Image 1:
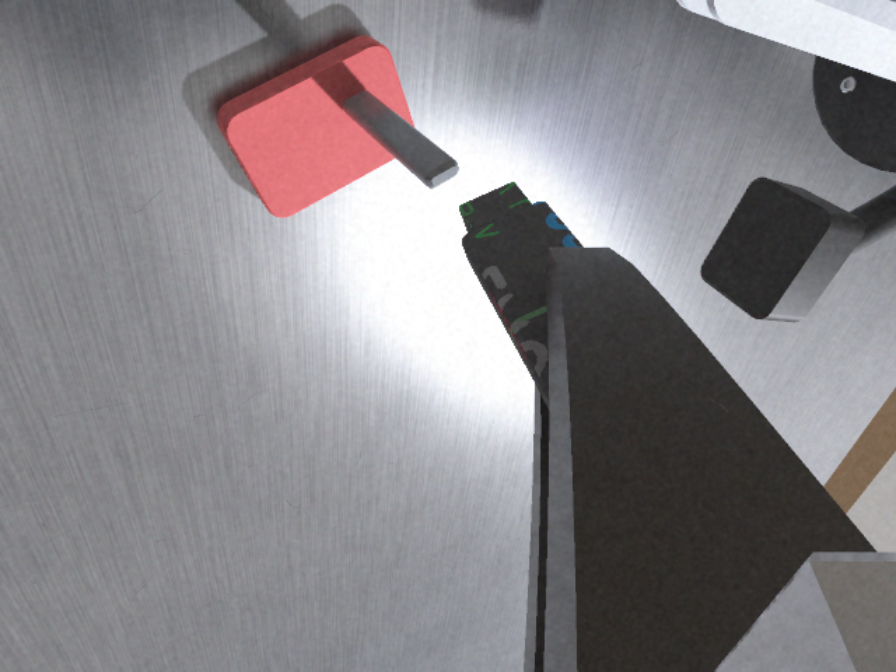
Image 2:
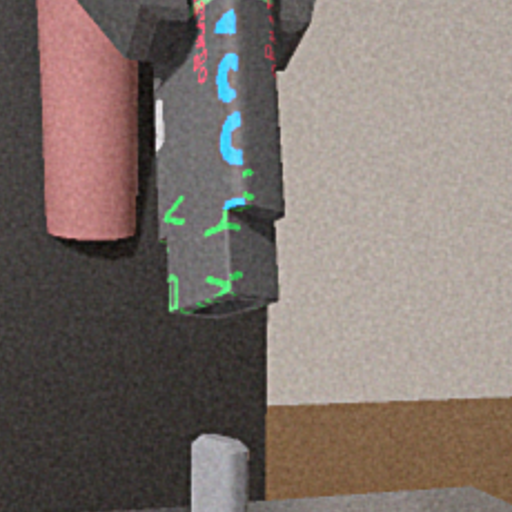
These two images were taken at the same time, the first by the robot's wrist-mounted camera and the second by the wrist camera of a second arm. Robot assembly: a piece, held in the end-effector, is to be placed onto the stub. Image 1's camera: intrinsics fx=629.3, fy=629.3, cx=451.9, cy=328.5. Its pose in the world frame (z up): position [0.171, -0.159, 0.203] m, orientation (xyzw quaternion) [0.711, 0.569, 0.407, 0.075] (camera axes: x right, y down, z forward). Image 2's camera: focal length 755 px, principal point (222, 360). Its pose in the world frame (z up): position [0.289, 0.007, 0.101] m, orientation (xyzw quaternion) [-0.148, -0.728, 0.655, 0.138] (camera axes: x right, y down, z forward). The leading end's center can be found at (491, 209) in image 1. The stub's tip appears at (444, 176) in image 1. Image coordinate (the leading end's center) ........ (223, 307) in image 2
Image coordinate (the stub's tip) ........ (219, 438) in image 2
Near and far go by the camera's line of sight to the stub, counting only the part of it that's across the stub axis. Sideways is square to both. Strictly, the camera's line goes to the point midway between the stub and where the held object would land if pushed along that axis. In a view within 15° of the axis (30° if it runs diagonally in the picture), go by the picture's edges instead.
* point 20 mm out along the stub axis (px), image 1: (487, 212)
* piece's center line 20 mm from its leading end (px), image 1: (521, 254)
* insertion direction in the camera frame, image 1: [-0.49, -0.57, 0.66]
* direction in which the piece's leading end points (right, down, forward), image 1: [-0.26, -0.60, 0.76]
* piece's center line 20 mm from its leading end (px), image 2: (217, 173)
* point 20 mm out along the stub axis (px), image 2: (220, 301)
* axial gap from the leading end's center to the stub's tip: 19 mm
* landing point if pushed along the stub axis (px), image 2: (222, 440)
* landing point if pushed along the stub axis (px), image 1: (450, 175)

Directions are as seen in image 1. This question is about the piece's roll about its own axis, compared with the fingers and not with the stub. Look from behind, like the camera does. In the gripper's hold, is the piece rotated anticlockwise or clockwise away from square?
It's rotated anticlockwise by 17 degrees.

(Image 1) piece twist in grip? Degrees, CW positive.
-17°

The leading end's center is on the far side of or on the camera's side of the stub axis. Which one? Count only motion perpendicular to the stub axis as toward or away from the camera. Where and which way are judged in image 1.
far side

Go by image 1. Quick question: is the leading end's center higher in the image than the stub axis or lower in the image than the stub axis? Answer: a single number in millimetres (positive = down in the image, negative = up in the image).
-1

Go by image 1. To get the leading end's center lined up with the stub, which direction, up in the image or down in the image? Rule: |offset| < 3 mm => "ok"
ok

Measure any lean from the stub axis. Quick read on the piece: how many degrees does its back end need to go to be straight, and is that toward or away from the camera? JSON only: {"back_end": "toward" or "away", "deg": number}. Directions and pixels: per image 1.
{"back_end": "away", "deg": 12}

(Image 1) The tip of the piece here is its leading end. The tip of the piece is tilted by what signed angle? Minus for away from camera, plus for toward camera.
-12°

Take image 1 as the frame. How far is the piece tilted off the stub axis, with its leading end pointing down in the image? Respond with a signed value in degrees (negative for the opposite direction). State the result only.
-9
